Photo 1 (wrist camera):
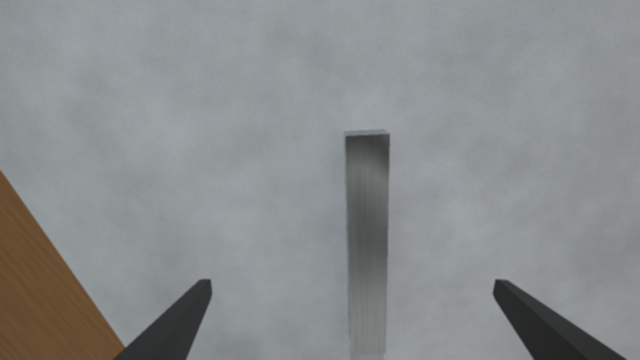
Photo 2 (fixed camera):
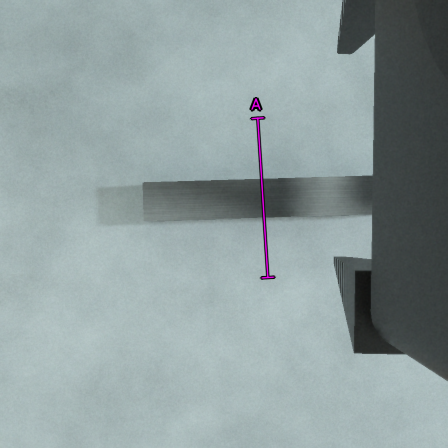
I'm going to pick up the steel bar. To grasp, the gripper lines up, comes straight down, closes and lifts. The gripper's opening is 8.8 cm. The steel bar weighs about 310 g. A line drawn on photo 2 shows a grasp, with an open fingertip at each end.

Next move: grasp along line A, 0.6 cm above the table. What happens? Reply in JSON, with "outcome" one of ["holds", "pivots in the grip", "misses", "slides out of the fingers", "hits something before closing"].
{"outcome": "holds"}
